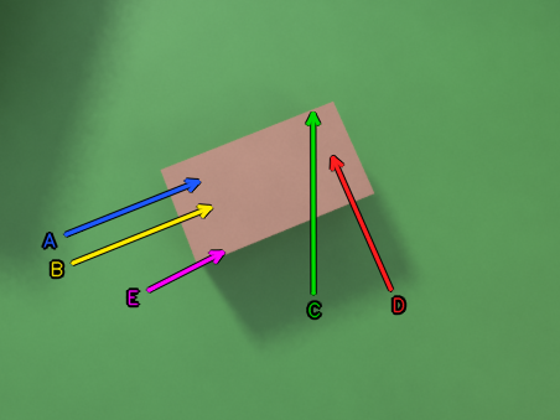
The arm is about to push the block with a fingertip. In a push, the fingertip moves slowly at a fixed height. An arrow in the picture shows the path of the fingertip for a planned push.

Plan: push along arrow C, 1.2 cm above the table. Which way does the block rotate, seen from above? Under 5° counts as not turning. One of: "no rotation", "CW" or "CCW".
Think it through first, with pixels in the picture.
The push goes from (313, 293) to (313, 113).
In the picture, it goes mostly up.
The center of mass is at (264, 184).
The push's line passes right of the center of mass.
Pushing up, right of the center of mass, turns it counterclockwise.
Answer: CCW
